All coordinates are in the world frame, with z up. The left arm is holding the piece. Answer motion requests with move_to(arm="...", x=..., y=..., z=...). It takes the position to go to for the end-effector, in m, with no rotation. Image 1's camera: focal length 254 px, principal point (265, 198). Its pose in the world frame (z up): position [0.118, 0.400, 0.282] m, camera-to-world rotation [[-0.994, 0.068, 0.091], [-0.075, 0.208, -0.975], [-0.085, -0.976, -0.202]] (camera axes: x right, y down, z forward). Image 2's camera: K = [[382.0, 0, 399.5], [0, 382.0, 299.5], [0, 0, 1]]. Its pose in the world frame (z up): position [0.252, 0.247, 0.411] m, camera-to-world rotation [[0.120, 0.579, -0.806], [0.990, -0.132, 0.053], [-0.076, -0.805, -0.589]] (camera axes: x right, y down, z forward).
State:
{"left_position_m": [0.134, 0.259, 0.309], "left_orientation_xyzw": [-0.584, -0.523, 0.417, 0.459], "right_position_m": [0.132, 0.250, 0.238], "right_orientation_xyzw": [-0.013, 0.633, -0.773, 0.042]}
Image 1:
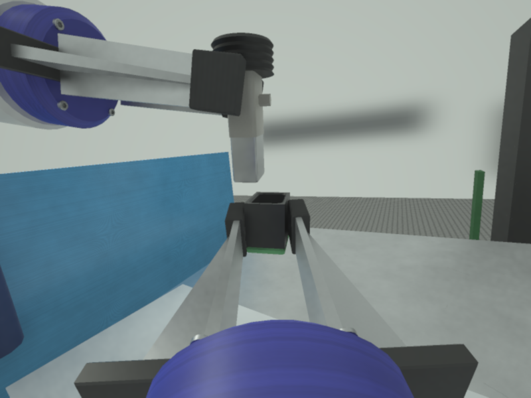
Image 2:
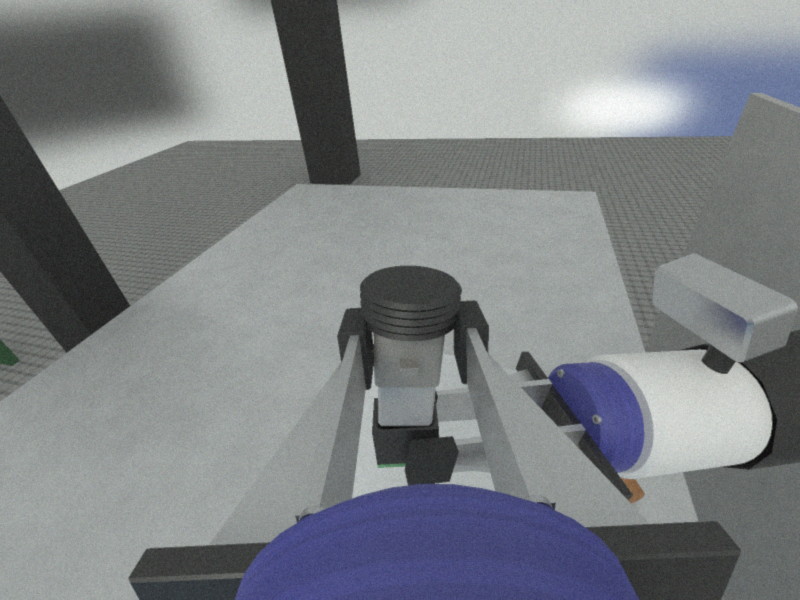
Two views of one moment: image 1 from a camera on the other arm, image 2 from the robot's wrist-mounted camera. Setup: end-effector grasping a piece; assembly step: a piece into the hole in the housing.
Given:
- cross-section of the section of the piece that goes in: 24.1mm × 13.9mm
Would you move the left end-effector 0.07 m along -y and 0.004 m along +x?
move_to(arm="left", x=0.138, y=0.189, z=0.309)
